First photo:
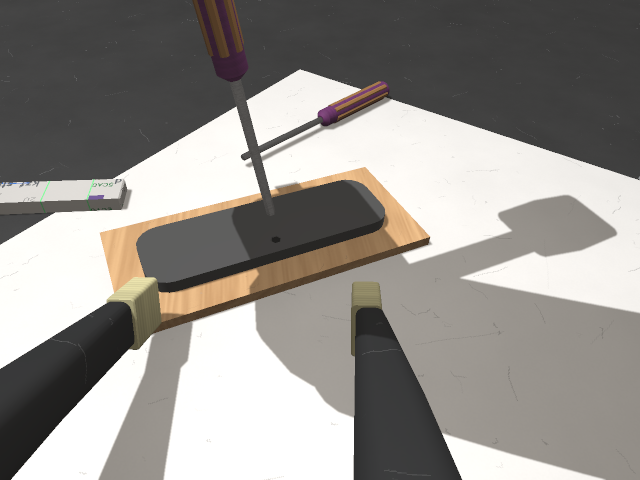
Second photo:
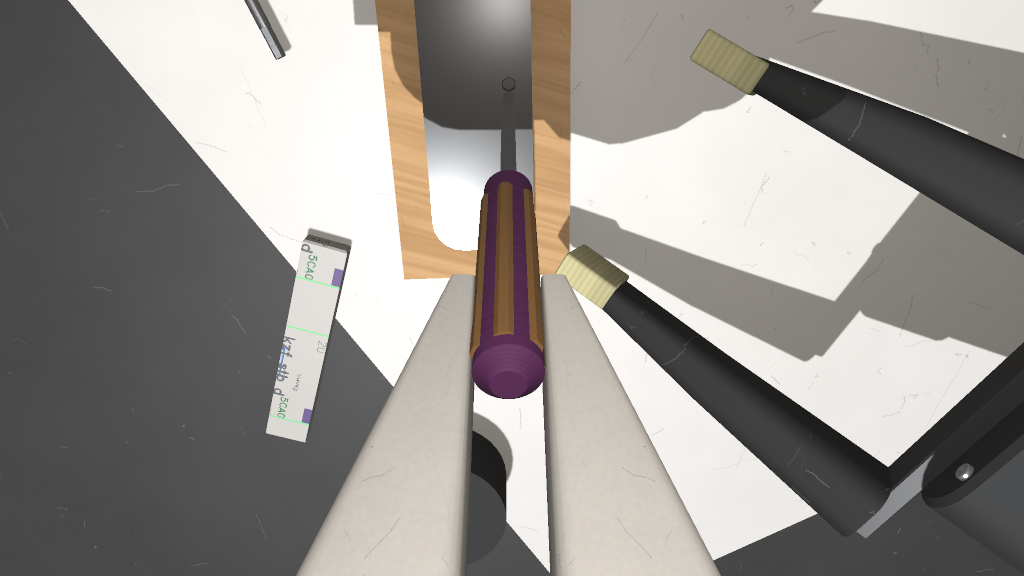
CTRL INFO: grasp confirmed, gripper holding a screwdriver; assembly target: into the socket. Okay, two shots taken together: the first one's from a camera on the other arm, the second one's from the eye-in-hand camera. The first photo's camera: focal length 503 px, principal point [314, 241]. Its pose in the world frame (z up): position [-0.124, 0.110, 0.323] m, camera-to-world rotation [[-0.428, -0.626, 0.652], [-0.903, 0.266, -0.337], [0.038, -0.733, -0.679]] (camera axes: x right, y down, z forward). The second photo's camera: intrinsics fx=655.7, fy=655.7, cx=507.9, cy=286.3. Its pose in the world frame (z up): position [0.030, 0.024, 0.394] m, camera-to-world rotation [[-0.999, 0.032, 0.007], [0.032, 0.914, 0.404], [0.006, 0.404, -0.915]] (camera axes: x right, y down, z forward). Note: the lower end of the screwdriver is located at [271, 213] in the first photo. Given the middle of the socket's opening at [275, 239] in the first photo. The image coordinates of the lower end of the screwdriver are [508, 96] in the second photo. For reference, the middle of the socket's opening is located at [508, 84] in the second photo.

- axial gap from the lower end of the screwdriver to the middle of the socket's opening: 15.2 mm
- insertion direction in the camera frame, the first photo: [-0.04, 0.73, 0.68]
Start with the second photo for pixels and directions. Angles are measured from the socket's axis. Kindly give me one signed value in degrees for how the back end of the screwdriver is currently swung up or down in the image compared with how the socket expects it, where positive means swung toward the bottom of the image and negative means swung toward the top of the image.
+11°
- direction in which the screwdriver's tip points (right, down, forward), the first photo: [0.13, 0.68, 0.72]
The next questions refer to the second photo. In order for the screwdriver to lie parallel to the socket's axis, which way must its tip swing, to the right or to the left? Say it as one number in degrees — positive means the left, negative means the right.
0
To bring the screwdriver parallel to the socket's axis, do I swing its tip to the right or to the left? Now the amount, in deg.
0°
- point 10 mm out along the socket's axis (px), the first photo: [275, 222]
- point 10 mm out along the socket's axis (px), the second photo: [509, 88]
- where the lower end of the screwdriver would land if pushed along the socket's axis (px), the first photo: [271, 239]
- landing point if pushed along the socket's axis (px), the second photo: [508, 90]
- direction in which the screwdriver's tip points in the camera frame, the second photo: [0.00, -0.57, 0.82]
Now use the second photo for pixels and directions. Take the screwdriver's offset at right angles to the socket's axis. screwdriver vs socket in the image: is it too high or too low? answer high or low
low
